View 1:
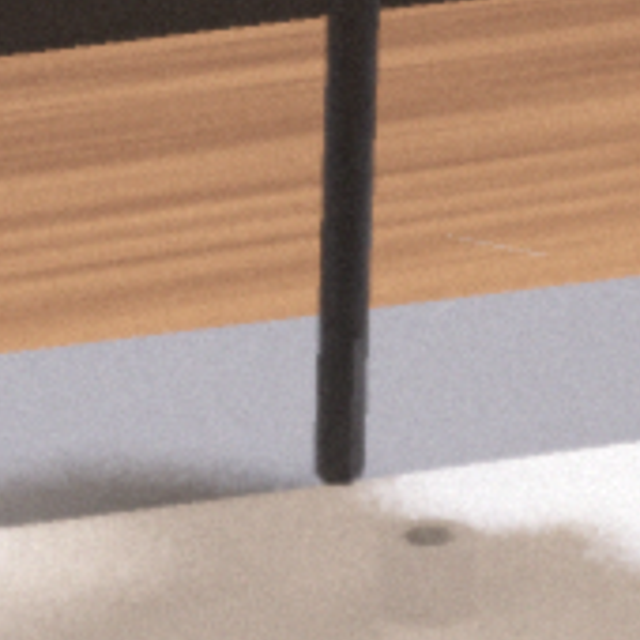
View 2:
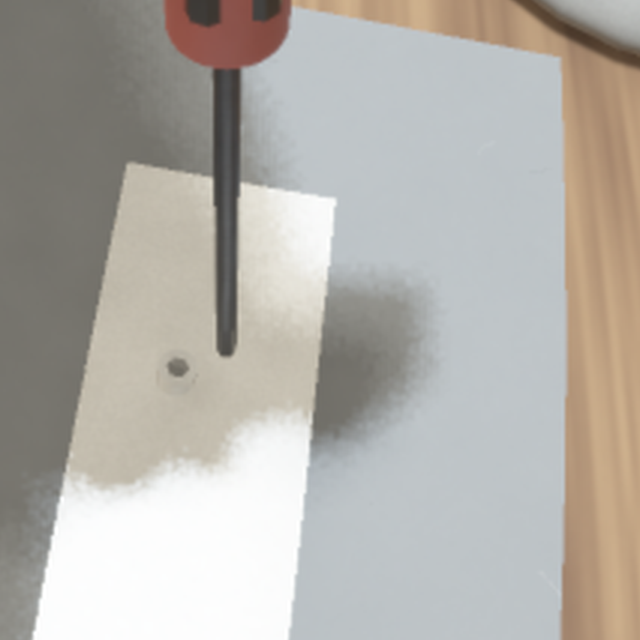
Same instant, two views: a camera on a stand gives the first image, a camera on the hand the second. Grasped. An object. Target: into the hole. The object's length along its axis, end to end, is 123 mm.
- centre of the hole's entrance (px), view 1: (428, 536)
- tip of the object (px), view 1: (338, 477)
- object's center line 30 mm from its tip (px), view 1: (353, 19)
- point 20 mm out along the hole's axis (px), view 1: (427, 218)
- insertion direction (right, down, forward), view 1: [0.01, 0.93, 0.36]
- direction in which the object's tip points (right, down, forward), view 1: [-0.03, 0.88, 0.47]
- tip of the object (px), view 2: (226, 350)
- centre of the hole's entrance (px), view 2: (177, 367)
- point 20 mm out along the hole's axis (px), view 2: (192, 314)
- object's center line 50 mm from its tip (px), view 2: (226, 179)
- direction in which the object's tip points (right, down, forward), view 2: [-0.02, 0.62, 0.79]
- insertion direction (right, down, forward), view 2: [-0.15, 0.60, 0.79]
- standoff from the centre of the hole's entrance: 1.9 mm
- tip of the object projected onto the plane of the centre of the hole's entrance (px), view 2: (224, 354)
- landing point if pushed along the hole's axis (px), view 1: (339, 505)
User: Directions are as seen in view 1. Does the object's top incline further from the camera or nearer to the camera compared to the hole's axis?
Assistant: nearer
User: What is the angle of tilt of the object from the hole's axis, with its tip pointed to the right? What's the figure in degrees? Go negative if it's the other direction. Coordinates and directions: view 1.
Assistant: -2
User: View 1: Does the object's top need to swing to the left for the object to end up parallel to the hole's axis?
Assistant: yes
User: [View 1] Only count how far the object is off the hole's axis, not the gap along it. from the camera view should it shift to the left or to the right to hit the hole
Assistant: to the right
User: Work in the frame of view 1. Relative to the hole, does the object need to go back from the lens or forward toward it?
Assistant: Forward toward the lens, 5.2 mm.
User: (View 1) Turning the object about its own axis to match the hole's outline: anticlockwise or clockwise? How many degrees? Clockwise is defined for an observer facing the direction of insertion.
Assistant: Hard to tell from this view: probably between 20° clockwise and 15° anticlockwise. A closer look or another angle would help.
